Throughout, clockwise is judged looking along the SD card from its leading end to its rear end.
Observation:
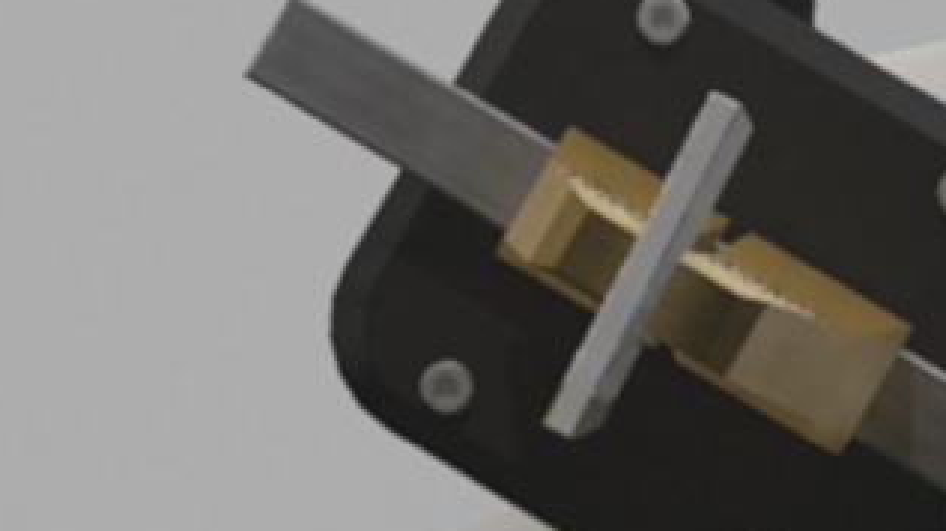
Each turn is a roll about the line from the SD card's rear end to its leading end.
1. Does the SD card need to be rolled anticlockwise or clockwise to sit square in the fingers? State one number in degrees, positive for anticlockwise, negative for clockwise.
-3

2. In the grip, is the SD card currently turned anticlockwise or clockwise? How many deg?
Anticlockwise, 3°
